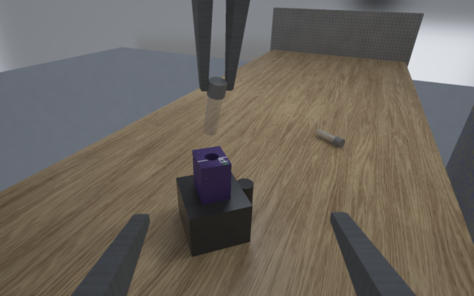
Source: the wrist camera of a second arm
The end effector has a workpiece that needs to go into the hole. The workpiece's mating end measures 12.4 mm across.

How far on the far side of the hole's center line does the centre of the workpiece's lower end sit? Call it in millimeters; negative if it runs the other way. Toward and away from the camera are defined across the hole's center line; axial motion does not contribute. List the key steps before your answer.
Tip at [209, 131], hole at [211, 156]
Gap along the axis ≈ 22.2 mm
Pushed straight in, it lands at [210, 152]
Its miss has a component of 4.3 px away from the camera
Scale that way ≈ 0.53 px/mm
Offset = 4.3 / 0.53 = 8.1 mm
Answer: 8.1

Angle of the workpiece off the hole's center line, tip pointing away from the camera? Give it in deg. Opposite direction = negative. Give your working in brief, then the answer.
If it were straight, the workpiece would be seen about 64° from end-on
It's seen about 54° from end-on
Its top leans 64 - 54 = 10° towards the camera, so its tip points away from the camera
Answer: 10

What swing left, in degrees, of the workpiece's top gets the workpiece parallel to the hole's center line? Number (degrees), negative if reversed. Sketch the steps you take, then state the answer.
Tip at [209, 131]
50 mm back along its center line: [217, 82]
If it were straight, that would be at [208, 78]
The difference has a component of 8.9 px right
At about 1.21 px/mm, that's 8.9 / 1.21 = 7.4 mm
Its top leans asin(7.4 / 50) = 9° that way, so its tip points left
Answer: 9
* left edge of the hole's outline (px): [204, 156]
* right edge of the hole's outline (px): [218, 156]
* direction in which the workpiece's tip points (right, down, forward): [-0.18, 0.77, 0.62]
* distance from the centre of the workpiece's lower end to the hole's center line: 8.2 mm
